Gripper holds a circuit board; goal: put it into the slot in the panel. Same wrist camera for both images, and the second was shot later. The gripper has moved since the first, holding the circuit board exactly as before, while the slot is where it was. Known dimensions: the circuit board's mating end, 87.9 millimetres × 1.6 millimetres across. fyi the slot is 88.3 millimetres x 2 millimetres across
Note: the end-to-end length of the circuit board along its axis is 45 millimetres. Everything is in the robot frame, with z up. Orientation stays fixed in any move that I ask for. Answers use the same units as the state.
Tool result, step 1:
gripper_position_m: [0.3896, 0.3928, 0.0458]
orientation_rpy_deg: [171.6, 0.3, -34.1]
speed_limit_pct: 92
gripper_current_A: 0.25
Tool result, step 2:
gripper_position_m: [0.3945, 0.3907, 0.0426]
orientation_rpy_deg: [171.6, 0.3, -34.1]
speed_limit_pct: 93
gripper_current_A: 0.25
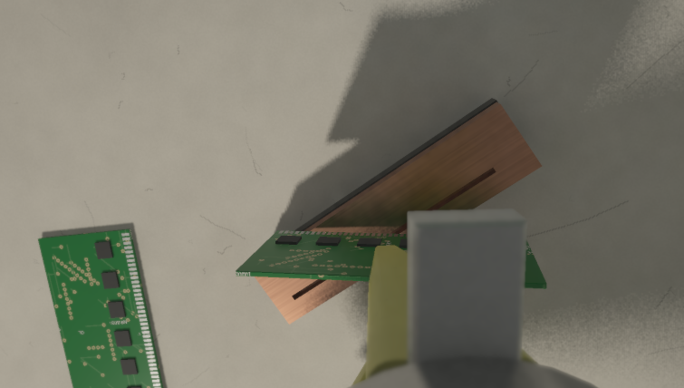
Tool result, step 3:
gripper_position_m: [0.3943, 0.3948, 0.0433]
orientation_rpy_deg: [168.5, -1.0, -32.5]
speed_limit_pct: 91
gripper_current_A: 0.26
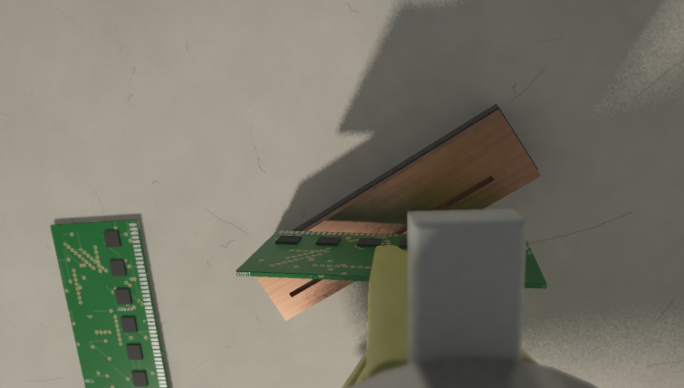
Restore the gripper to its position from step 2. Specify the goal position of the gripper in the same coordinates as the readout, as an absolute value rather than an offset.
[0.3945, 0.3907, 0.0426]
